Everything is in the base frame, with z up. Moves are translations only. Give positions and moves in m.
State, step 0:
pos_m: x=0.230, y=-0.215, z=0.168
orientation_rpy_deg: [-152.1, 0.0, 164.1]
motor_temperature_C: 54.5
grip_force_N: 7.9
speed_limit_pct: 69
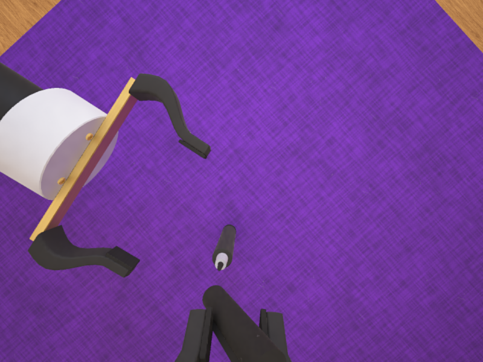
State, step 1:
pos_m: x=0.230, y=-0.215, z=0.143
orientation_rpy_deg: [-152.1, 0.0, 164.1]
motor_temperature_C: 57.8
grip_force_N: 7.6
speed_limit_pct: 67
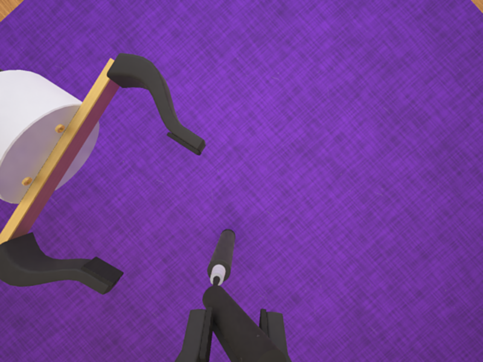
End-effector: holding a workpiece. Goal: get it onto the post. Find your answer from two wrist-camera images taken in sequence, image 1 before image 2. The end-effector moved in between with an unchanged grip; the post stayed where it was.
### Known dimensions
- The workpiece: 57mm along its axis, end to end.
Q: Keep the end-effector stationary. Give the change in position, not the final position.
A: x=0.000, y=0.000, z=0.000
